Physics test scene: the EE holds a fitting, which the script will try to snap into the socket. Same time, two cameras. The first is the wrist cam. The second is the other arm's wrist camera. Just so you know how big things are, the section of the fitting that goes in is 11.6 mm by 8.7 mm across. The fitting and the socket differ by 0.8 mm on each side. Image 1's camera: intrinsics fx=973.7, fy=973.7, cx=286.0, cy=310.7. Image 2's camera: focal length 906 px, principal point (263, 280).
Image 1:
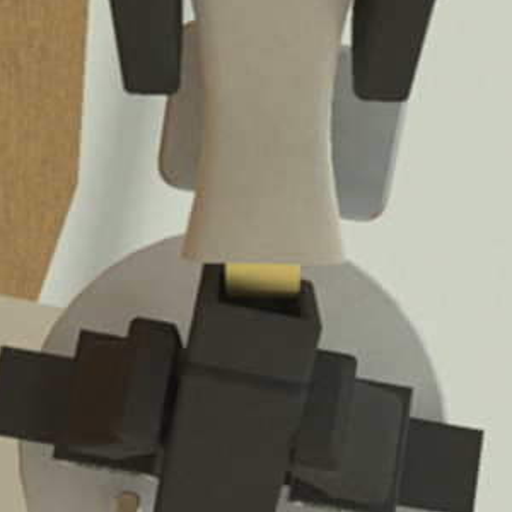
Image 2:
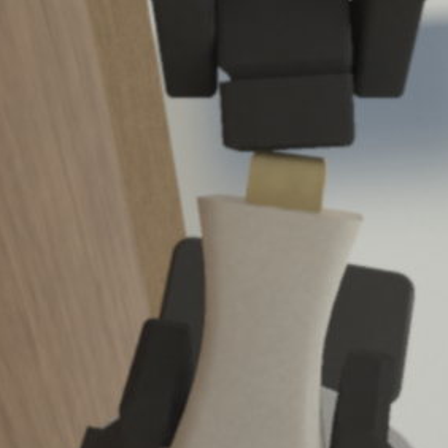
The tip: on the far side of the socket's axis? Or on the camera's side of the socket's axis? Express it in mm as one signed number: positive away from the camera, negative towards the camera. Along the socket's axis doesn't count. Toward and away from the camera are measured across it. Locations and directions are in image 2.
-0.7
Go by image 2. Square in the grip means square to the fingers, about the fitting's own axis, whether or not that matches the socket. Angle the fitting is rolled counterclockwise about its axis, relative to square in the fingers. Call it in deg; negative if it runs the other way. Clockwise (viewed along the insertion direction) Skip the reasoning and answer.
0.0
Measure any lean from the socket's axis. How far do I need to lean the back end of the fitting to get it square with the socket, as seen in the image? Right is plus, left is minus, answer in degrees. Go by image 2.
10.8°
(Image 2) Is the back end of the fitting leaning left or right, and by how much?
Left, 10.8°
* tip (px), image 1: (261, 282)
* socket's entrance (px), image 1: (260, 290)
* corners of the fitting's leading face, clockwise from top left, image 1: (231, 269), (291, 270), (295, 297), (229, 295)
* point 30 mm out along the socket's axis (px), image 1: (315, 46)
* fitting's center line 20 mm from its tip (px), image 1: (265, 120)
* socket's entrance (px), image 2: (292, 147)
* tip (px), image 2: (292, 154)
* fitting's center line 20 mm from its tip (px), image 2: (269, 316)
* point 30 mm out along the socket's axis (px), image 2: (303, 389)
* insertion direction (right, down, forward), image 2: [-0.05, -0.99, -0.10]
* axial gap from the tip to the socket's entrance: 0.9 mm
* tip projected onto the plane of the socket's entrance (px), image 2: (292, 146)
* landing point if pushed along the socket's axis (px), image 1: (260, 289)
